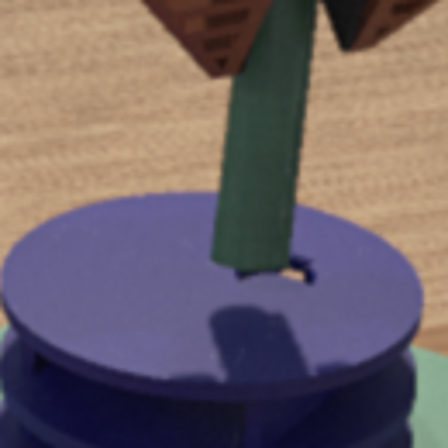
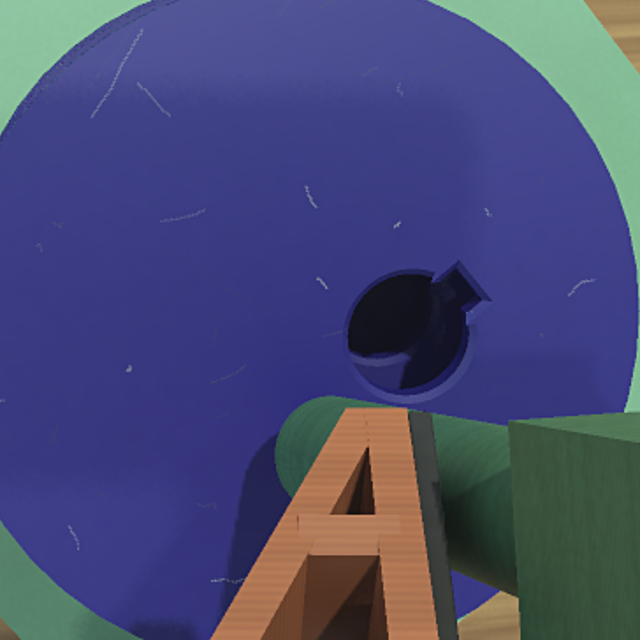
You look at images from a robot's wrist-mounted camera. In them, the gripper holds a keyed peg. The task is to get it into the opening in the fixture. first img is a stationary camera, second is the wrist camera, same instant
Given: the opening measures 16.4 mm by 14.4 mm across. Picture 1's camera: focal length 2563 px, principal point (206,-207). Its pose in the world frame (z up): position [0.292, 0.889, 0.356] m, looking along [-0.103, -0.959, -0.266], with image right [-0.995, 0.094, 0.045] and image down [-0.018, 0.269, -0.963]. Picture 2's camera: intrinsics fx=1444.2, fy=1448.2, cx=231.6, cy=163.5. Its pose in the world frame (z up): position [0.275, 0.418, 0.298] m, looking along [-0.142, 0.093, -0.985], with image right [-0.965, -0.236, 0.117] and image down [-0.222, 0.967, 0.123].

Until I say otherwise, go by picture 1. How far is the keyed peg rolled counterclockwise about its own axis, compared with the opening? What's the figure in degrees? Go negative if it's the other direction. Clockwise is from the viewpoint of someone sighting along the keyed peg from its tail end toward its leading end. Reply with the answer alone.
-39.4

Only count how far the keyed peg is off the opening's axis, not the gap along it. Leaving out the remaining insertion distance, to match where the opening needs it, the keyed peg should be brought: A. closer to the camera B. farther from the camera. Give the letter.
B

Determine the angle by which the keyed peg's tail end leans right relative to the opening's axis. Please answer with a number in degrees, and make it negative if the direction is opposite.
3.5

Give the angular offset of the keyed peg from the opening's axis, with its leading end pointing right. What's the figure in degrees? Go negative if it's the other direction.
-3.5

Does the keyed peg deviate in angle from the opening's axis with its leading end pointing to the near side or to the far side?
Near side

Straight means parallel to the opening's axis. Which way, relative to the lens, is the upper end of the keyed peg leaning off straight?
Away from the lens

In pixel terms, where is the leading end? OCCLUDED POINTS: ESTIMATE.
(243,263)

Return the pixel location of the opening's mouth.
(275,274)

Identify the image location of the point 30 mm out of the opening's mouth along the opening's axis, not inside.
(284,128)

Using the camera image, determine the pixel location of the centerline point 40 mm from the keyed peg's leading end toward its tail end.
(268,48)

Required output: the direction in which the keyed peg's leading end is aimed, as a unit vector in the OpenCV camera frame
[-0.12, 0.99, 0.01]

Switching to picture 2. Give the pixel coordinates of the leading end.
(330,454)

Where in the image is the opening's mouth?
(410,336)

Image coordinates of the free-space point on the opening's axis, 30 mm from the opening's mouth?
(485,413)

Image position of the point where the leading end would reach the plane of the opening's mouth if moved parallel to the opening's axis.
(316,430)

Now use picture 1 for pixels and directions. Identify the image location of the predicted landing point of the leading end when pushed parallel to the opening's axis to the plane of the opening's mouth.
(241,305)
